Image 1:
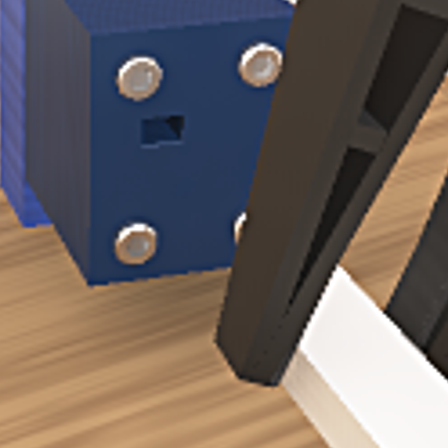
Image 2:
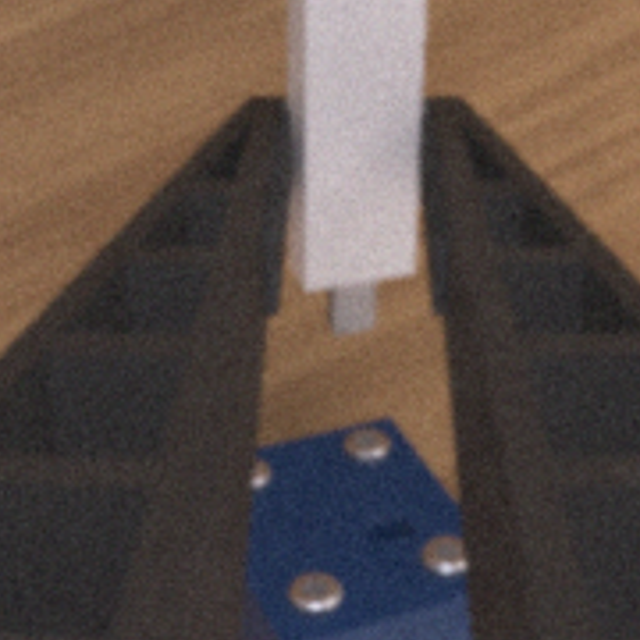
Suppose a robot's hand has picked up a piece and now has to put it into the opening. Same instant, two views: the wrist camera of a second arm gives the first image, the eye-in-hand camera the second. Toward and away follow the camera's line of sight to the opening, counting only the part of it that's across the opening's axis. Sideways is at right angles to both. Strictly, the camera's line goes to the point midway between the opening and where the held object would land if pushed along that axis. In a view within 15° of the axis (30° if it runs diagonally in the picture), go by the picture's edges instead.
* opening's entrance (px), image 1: [162, 131]
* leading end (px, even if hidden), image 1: [257, 259]
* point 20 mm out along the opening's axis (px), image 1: [220, 204]
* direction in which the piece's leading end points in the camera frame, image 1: [-0.29, -0.29, 0.91]
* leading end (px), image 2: [350, 325]
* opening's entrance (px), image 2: [389, 528]
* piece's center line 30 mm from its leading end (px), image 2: [355, 51]
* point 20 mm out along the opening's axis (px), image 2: [393, 380]
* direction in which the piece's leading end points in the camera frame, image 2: [-0.02, 0.91, 0.42]
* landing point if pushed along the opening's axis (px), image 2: [349, 510]
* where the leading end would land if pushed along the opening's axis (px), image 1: [184, 164]
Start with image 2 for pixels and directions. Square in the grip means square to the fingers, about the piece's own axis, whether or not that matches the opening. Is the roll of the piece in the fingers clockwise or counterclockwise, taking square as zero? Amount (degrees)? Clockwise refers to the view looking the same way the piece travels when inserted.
counterclockwise, 19°
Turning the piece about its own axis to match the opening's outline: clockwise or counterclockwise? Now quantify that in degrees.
counterclockwise, 4°
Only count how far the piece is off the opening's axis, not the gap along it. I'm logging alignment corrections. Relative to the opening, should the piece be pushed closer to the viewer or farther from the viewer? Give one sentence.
It should be pushed closer to the viewer.
